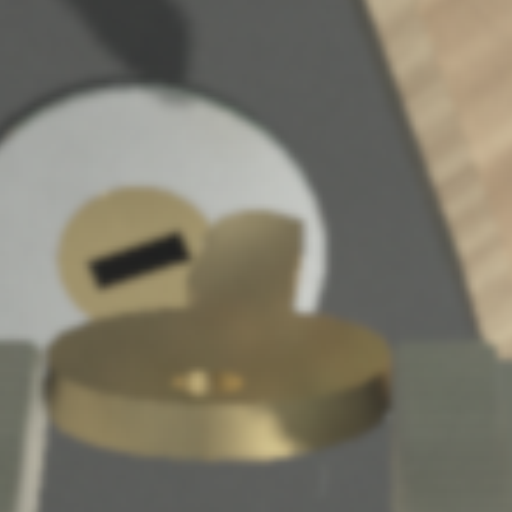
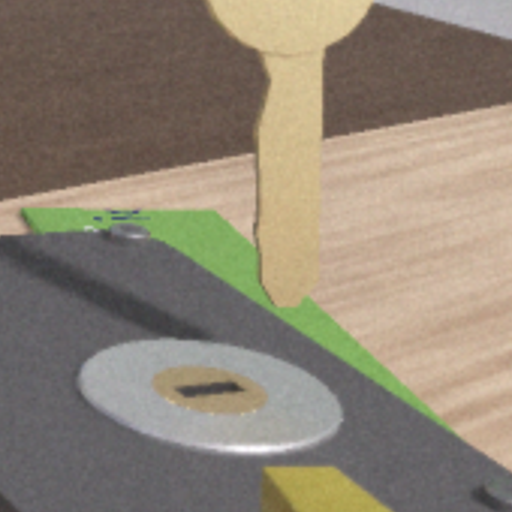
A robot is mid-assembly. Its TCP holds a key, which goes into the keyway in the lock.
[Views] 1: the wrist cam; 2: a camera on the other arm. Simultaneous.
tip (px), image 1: [257, 224]
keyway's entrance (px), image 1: [139, 260]
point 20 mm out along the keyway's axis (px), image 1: [136, 377]
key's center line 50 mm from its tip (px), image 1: [204, 428]
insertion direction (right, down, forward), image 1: [-0.05, -0.24, 0.97]
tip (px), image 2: [284, 305]
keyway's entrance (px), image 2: [209, 389]
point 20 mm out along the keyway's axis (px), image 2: [234, 228]
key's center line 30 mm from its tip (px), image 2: [288, 51]
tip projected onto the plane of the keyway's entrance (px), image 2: [273, 369]
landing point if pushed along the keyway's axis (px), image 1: [253, 181]
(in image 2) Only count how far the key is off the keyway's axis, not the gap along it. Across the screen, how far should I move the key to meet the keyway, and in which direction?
7.0 mm to the left
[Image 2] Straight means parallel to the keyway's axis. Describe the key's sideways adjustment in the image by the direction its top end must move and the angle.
Right, 9°
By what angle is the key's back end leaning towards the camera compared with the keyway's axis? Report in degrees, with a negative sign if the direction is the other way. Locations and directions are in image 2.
-10
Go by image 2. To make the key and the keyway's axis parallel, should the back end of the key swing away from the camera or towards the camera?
towards
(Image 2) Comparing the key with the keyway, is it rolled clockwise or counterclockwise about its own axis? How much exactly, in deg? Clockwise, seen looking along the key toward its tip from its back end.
clockwise, 20°
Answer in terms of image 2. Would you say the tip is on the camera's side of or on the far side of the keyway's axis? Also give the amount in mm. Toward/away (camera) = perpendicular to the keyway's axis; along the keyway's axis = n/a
far side, 9.5 mm
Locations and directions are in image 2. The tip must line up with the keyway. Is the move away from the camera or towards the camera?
towards
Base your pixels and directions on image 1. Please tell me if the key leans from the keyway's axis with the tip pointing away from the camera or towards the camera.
away
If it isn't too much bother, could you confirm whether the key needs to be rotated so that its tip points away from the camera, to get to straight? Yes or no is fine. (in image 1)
No
